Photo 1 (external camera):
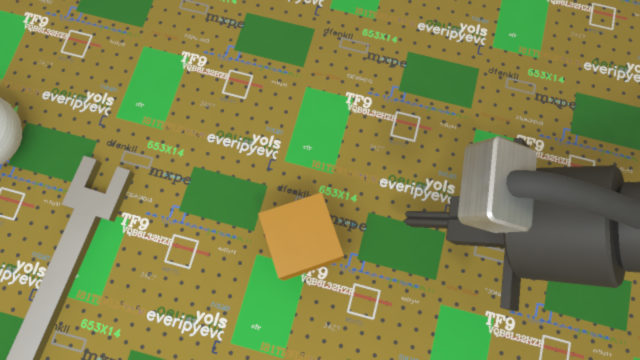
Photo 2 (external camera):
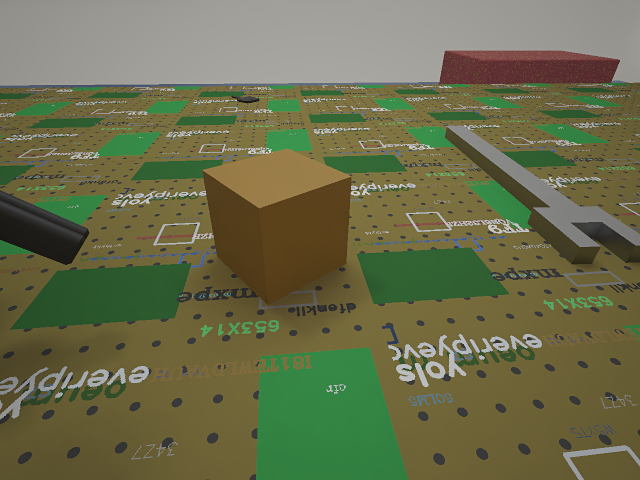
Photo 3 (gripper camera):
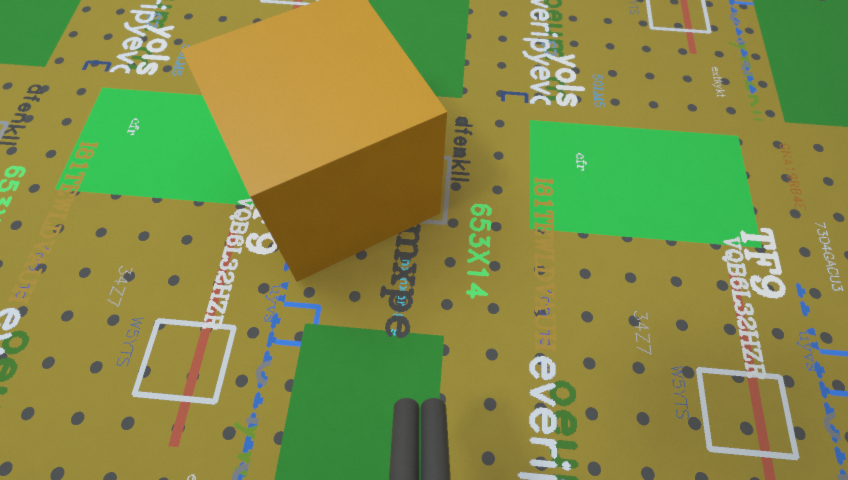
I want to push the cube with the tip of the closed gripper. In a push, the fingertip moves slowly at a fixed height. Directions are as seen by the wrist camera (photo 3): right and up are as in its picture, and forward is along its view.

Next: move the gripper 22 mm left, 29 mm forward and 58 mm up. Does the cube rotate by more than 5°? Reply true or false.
false

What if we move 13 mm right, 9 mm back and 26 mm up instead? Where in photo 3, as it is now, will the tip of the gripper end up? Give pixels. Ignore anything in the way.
[484, 301]
